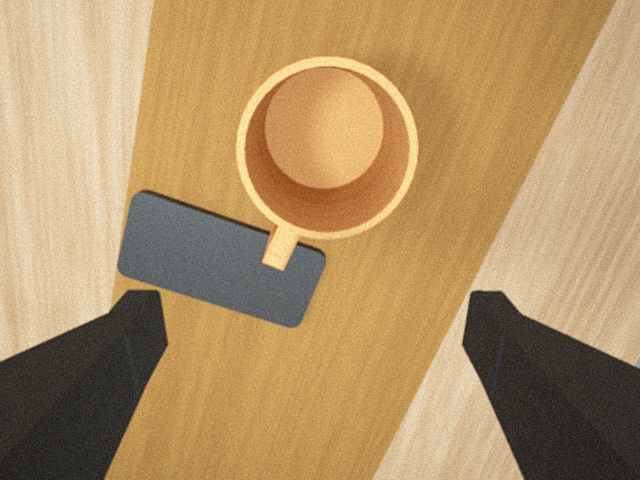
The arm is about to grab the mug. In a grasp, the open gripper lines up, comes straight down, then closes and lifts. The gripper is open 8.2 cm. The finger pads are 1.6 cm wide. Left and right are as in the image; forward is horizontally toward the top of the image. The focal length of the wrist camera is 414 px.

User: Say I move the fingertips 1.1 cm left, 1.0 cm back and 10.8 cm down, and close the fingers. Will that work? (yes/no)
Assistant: no

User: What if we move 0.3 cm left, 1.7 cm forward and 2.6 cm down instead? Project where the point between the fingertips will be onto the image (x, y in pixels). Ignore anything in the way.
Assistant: (307, 227)

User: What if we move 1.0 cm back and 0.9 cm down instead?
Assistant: (315, 328)

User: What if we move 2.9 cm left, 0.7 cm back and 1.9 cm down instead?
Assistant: (225, 304)

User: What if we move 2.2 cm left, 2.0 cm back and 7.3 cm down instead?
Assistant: (266, 266)

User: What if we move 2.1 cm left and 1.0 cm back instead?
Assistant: (242, 348)

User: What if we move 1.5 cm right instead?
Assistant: (370, 317)

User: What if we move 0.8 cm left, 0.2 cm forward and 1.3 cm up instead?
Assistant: (283, 340)

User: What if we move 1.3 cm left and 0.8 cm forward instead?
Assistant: (268, 293)
